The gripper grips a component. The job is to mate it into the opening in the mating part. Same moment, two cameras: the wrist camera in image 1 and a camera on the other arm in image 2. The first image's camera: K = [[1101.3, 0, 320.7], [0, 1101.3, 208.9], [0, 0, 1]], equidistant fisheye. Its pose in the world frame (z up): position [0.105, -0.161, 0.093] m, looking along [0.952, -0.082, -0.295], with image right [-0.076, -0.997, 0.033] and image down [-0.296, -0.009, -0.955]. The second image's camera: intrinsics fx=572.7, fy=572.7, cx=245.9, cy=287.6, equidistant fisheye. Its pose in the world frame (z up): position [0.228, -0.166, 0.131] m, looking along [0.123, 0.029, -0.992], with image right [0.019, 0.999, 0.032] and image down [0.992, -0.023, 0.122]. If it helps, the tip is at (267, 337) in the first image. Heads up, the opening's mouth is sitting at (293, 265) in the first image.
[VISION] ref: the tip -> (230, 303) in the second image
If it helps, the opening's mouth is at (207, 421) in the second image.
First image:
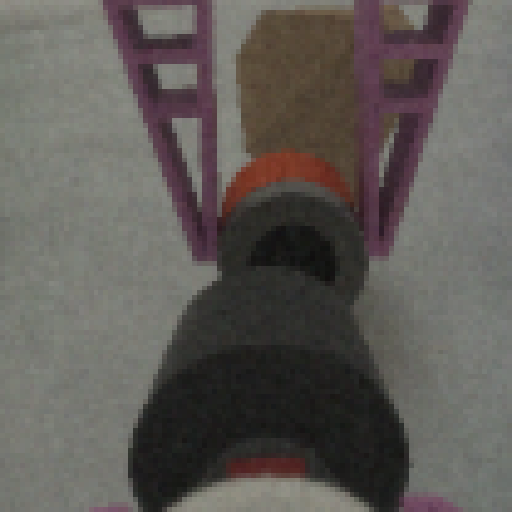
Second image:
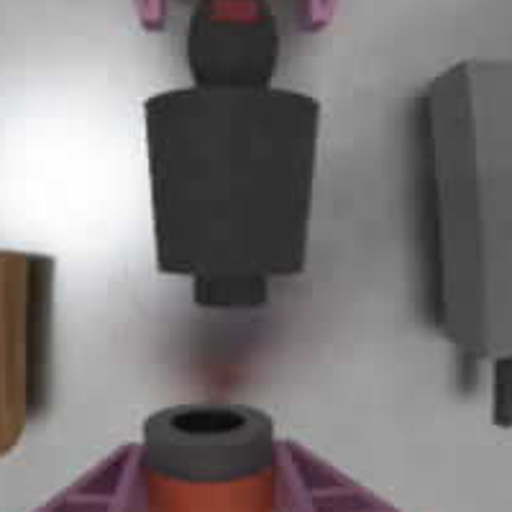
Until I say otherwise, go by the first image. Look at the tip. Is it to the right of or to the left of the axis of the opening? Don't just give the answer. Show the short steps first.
Tip at (267, 337), opening at (293, 265)
Gap along the axis ≈ 20.8 mm
Pushed straight in, it lands at (264, 280)
Its miss has a component of 29.4 px to the left
Scale that way ≈ 6.49 px/mm
Offset = 29.4 / 6.49 = 4.5 mm
=> Left

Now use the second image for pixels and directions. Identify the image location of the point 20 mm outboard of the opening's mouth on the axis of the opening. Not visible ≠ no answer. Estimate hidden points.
(205, 310)

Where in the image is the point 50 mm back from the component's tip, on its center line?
(232, 25)

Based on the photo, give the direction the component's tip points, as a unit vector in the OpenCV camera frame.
[-0.01, 0.99, 0.10]

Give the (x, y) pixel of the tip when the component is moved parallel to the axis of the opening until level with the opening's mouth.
(232, 416)
